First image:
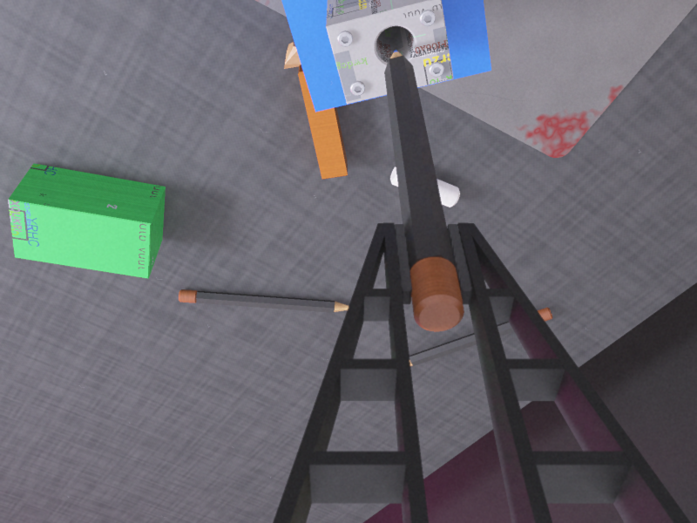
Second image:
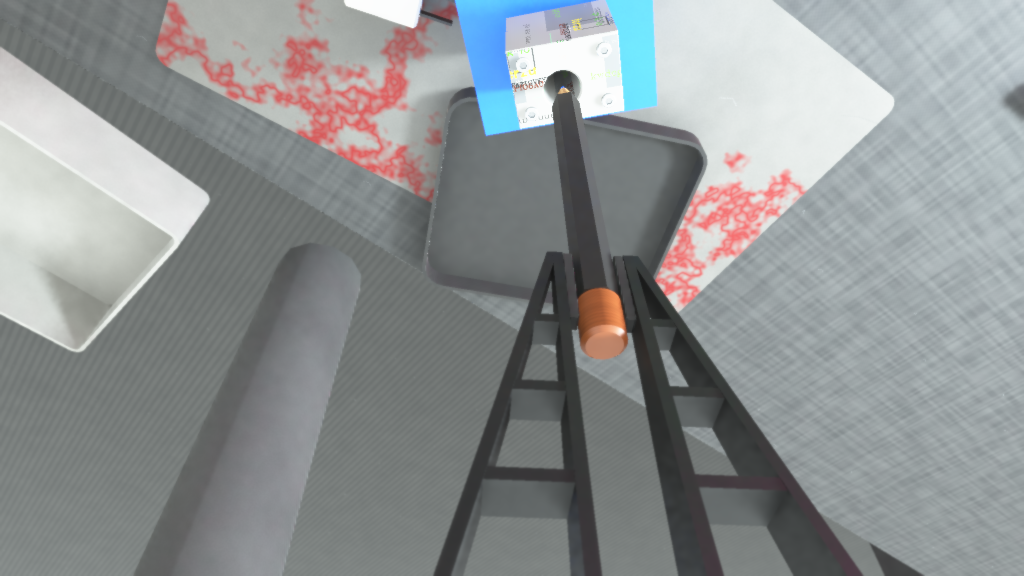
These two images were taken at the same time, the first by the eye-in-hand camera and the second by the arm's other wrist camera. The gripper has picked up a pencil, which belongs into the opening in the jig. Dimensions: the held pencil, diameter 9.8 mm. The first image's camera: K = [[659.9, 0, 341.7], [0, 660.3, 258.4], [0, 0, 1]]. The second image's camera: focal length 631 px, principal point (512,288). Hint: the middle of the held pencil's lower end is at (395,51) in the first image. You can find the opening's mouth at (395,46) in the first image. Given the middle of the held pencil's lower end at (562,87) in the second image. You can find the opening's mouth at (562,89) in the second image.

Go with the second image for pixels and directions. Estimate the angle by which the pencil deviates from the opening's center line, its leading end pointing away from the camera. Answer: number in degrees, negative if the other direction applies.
-0.2

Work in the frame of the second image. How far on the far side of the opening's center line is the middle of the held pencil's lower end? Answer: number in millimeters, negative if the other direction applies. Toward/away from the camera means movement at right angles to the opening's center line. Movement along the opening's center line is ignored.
-1.3

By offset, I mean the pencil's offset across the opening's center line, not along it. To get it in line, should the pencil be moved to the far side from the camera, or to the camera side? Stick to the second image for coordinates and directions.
To the far side from the camera, 1.3 mm.

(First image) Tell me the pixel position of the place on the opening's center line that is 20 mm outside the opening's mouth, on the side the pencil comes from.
(399,69)

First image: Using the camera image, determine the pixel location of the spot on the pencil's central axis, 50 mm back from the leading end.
(406,116)

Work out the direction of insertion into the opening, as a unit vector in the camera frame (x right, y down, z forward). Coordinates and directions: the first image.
[0.00, -0.63, 0.78]

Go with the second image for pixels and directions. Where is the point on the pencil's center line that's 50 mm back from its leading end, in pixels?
(573,151)

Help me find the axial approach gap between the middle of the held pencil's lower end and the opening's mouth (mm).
1.7 mm

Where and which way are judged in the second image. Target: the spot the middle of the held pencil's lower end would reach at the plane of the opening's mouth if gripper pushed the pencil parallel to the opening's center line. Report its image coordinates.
(562,85)

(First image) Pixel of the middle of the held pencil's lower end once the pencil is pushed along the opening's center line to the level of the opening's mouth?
(395,49)

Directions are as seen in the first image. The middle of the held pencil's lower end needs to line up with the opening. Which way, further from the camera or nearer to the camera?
Nearer

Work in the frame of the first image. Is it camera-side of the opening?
No.
